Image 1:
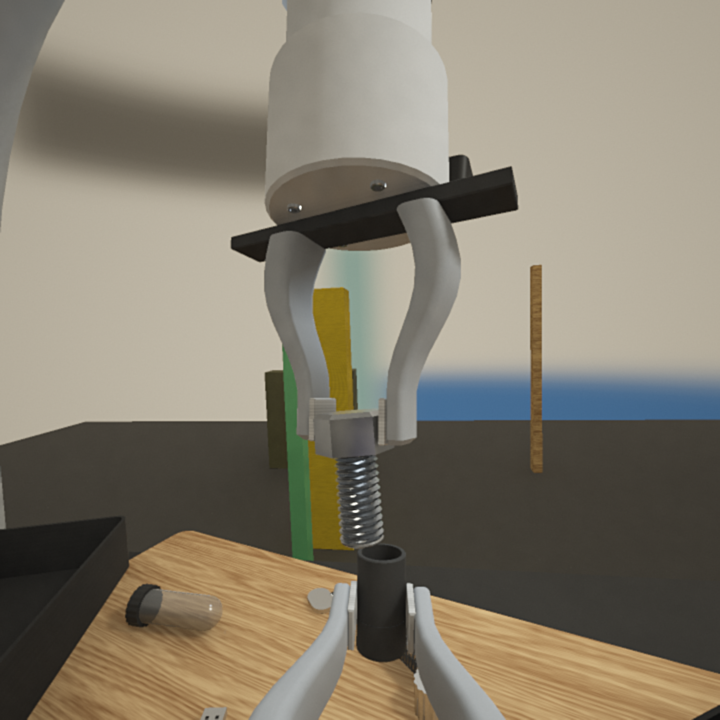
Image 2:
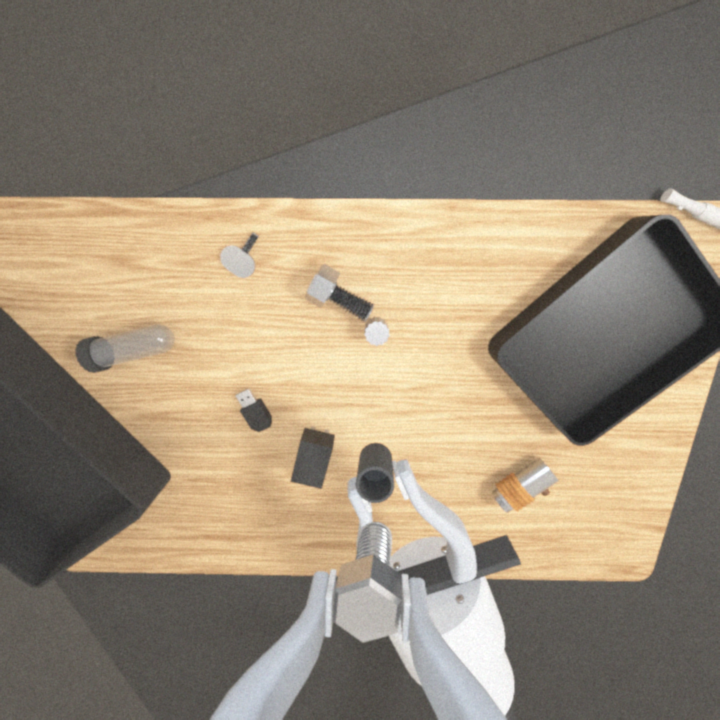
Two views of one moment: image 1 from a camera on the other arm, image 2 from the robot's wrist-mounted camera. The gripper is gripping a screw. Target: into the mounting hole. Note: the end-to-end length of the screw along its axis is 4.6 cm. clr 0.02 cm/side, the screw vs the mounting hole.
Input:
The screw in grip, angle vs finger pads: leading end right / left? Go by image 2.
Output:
right
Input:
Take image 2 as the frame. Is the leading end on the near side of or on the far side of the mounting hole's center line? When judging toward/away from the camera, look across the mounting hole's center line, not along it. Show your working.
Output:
Image 2: leading end at (376, 535), mounting hole at (375, 485)
Image 1: leading end at (362, 540), mounting hole at (381, 552)
Let g be the gap along the axis, d the offset away from image 2's camera, and s the offset to the right in image 2
s ≈ 1.1 mm
In image 2 it looks 23.0 mm out along the axis: 0.44 g + 0.9 d - 0.01 s = 23.0
In image 1 it looks 3.6 mm out along the axis: 0.94 g - 0.32 d - 0.13 s = 3.6
Solving: g = 10.9 mm, d = 20.3 mm
Answer: far side
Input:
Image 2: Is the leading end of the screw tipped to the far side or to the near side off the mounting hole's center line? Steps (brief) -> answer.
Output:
Leading end at (376, 535)
30 mm back along its center line: (370, 582)
If it were straight, that would be at (375, 578)
The difference has a component of 4.3 px to the far side
At about 2.23 px/mm, that's 4.3 / 2.23 = 1.9 mm
Its back end leans asin(1.9 / 30) = 4° that way, so its leading end points to the near side
Answer: near side
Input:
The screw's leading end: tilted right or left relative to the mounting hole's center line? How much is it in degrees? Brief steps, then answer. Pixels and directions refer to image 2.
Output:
Leading end at (376, 535)
30 mm back along its center line: (370, 582)
If it were straight, that would be at (375, 578)
The difference has a component of 5.3 px left
At about 2.45 px/mm, that's 5.3 / 2.45 = 2.2 mm
Its back end leans asin(2.2 / 30) = 4° that way, so its leading end points right
Answer: 4 degrees right
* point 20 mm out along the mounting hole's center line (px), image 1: (381, 500)
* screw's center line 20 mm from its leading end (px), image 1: (357, 483)
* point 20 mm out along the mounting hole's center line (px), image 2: (374, 505)
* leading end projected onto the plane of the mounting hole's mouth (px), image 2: (376, 522)
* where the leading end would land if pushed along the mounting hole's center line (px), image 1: (362, 572)
